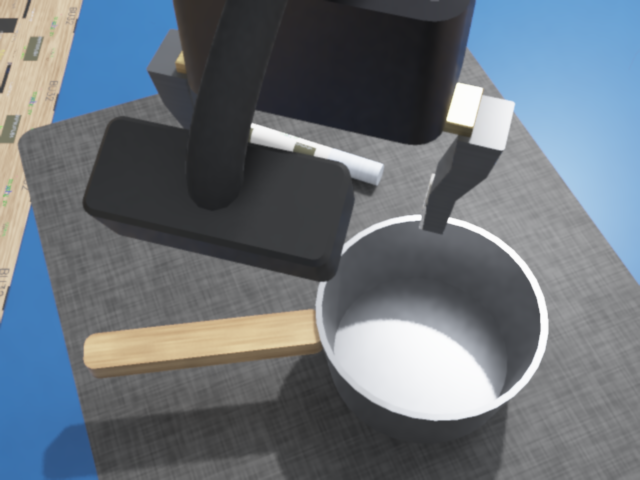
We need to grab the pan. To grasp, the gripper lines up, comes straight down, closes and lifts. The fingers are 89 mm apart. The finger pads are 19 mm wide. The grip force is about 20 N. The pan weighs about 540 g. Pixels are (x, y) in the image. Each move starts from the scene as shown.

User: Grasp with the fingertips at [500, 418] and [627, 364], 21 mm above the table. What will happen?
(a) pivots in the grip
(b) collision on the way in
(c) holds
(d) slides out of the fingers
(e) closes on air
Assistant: b

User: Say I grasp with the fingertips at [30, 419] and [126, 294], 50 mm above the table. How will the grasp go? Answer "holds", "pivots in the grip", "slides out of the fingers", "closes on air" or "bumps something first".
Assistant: slides out of the fingers
